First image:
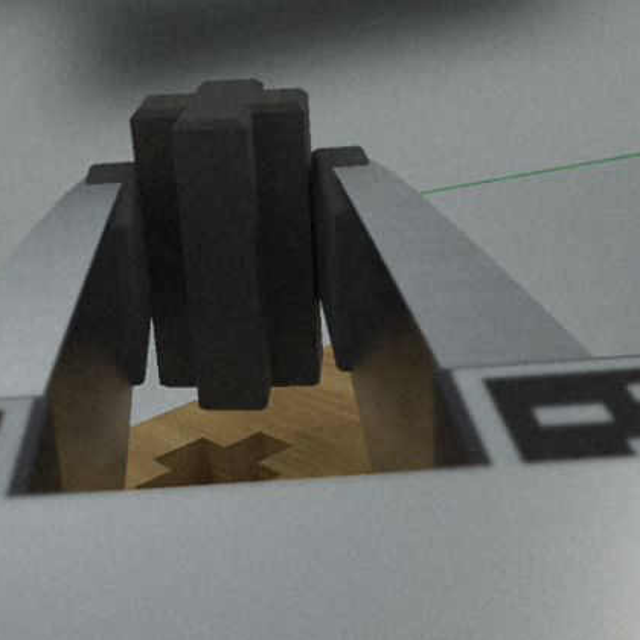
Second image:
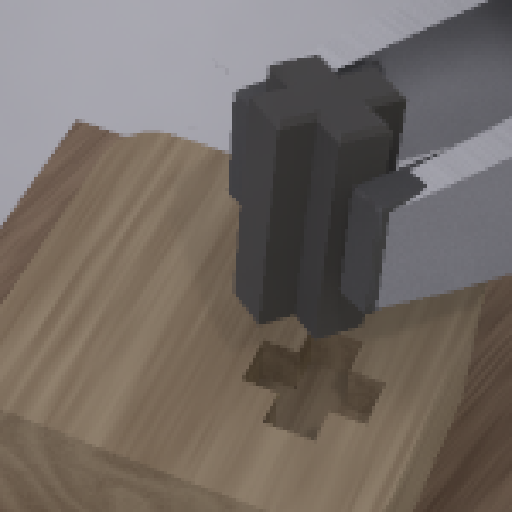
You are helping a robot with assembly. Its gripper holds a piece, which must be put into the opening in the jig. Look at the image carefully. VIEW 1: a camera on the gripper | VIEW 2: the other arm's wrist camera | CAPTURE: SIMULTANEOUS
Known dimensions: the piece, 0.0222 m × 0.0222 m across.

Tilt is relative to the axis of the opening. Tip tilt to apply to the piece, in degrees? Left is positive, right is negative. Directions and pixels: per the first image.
-6°
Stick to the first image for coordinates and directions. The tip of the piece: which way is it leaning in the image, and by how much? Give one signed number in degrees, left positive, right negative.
6°
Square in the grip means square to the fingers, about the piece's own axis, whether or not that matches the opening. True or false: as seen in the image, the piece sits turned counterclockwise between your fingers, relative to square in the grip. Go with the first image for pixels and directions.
False
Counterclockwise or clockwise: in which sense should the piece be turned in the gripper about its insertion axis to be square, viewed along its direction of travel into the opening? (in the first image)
Counterclockwise
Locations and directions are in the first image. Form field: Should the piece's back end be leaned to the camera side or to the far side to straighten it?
The back end should be leaned 9° to the far side.
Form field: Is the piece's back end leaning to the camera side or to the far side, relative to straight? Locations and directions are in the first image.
The back end leans 9° to the camera side.
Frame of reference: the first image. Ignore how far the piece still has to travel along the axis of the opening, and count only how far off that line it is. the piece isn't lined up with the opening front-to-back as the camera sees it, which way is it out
forward, toward the camera
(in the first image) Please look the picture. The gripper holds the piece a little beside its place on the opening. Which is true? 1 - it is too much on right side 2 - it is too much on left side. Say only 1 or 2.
1
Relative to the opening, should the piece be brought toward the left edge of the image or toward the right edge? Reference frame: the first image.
It should be brought toward the left edge.
